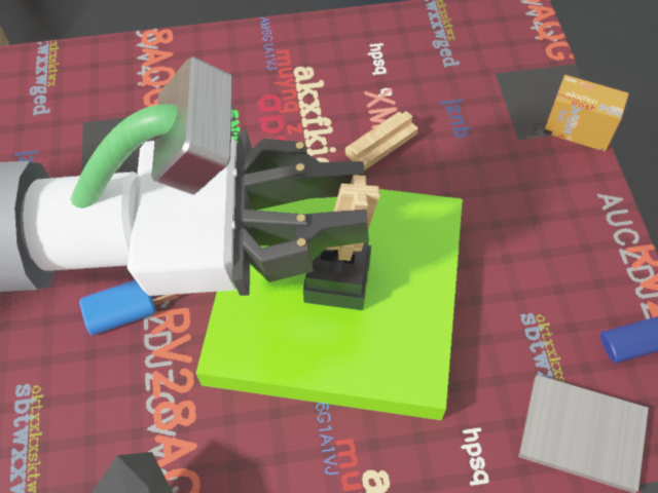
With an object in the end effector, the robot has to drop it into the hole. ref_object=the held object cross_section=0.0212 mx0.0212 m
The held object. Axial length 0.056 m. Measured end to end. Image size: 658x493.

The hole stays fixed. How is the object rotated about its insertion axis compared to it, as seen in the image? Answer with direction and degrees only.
counterclockwise 10.4 degrees
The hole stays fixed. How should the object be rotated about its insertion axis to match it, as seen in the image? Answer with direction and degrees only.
clockwise 10.4 degrees
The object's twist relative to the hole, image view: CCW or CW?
CCW
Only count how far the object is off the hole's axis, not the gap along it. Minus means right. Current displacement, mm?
-3 mm
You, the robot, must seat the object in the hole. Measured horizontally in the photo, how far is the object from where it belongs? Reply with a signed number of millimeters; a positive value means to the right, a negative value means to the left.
+3 mm
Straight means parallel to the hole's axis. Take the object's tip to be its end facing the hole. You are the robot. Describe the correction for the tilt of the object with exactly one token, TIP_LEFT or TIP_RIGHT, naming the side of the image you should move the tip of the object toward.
TIP_RIGHT
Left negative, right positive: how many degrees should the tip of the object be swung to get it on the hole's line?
9.5°
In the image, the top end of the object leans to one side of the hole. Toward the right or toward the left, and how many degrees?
Toward the right, 9.5°
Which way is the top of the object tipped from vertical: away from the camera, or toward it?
away
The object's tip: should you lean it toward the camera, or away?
away
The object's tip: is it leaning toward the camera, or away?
toward
